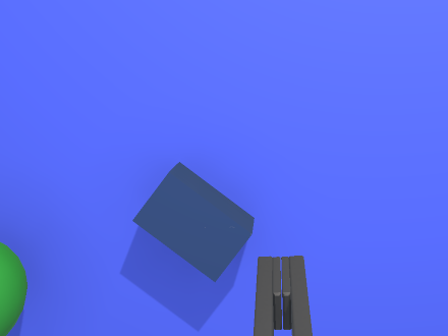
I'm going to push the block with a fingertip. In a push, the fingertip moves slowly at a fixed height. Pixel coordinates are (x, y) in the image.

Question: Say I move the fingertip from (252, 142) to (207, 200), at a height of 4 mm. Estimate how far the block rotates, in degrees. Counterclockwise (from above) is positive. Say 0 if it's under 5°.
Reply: 0

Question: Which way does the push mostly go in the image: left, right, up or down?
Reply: down
